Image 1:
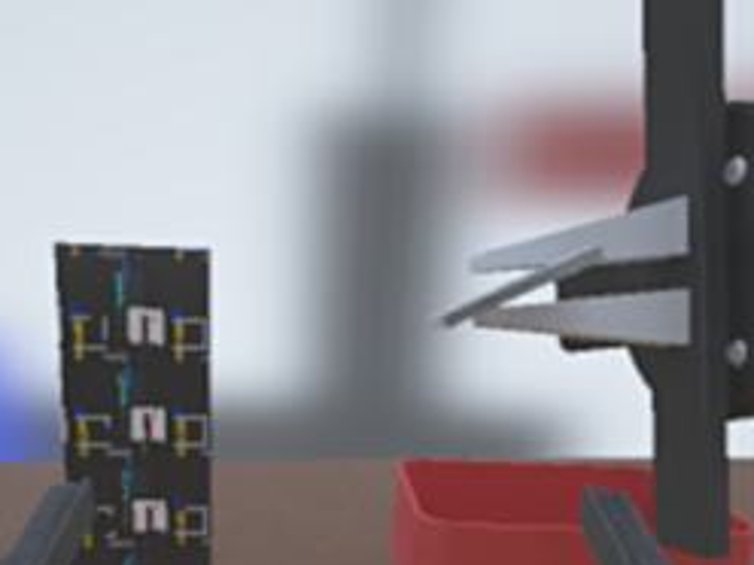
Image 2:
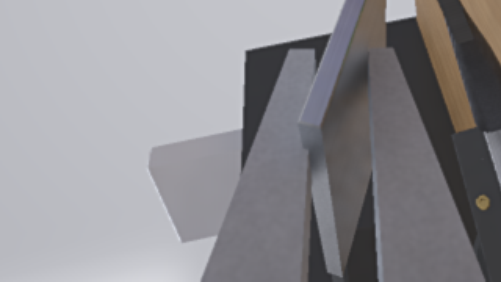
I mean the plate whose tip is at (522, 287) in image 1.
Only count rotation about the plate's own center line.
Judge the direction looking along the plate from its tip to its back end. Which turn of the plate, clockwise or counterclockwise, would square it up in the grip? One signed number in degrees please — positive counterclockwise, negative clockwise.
-18
